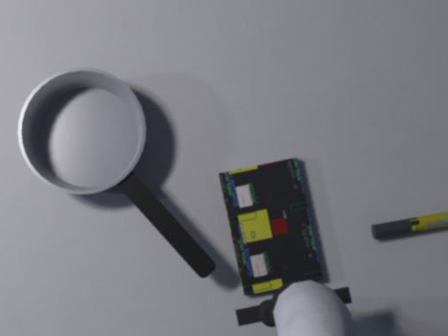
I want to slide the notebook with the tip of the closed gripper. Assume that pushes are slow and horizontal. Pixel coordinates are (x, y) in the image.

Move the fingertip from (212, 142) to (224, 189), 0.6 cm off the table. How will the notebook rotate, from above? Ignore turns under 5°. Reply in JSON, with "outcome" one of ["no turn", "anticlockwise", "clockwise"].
{"outcome": "anticlockwise"}
